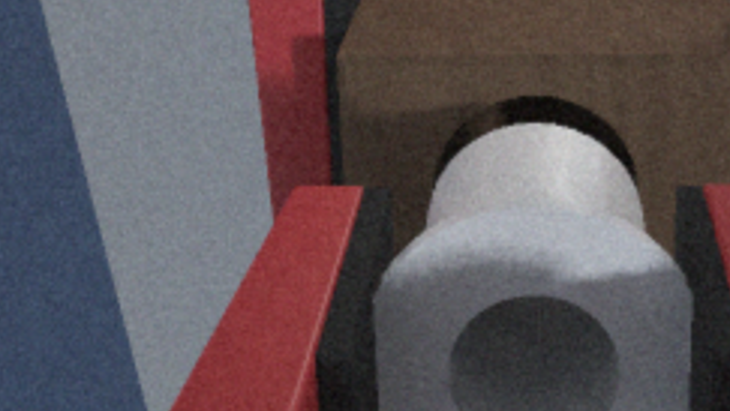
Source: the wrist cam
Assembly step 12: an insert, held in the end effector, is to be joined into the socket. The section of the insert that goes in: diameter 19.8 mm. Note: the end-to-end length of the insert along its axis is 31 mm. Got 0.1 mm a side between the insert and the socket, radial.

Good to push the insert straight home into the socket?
Yes. It's lined up and straight, so push it straight in.
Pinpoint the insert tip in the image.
x=535, y=225
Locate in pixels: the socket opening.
x=535, y=194
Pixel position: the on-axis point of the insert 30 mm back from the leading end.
x=534, y=367
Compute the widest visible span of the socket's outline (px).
206 px
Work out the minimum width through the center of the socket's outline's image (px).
193 px
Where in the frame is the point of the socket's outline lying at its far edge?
x=535, y=289
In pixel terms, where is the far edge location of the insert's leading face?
x=534, y=323
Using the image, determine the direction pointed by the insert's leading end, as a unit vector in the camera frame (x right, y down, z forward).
[-0.04, -0.39, 0.92]
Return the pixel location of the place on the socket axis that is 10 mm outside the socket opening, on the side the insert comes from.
x=535, y=231
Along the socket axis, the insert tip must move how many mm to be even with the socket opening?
8.4 mm
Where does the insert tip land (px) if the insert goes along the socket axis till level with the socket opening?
x=535, y=194
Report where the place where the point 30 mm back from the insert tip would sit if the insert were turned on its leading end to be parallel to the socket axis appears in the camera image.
x=534, y=367
